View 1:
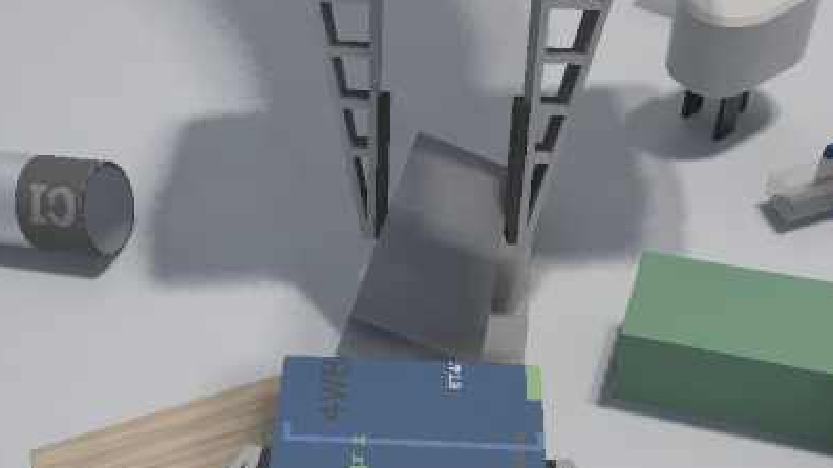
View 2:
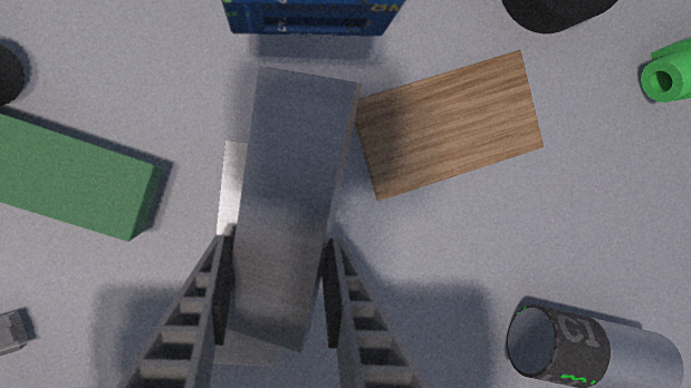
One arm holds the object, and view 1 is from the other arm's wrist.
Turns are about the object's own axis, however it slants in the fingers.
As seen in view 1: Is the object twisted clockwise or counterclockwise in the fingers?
clockwise

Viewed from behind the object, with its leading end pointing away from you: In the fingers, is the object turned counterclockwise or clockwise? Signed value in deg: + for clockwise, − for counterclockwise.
-18
